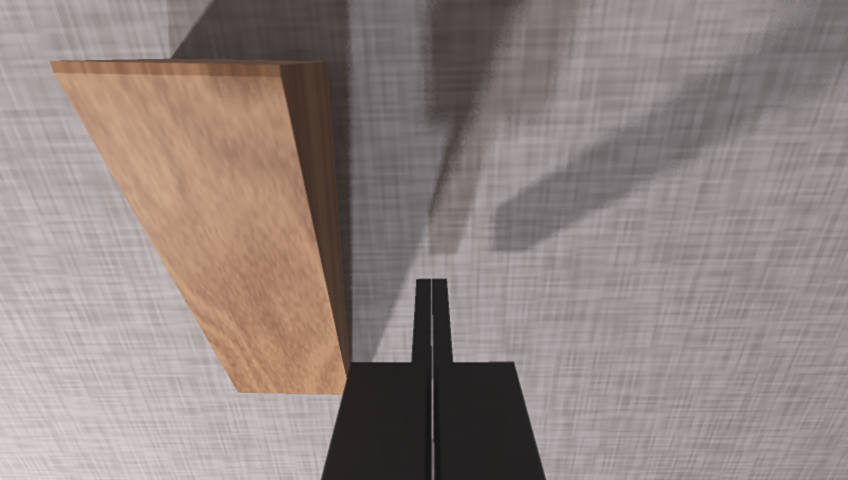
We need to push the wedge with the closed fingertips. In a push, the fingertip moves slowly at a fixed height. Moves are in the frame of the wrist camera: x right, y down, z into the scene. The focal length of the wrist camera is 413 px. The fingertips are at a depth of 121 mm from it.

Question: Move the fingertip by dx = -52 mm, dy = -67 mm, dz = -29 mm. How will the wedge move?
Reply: It slides, and turns counterclockwise by about 20° (seen from above).

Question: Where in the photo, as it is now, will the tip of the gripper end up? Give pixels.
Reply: (201, 15)

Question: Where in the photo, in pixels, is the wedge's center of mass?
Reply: (253, 220)

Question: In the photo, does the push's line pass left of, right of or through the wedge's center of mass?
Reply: Right of it

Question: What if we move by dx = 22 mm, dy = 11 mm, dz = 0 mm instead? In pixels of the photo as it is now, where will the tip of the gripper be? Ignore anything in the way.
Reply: (505, 337)

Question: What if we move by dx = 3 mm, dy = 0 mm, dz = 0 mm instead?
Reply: (441, 298)
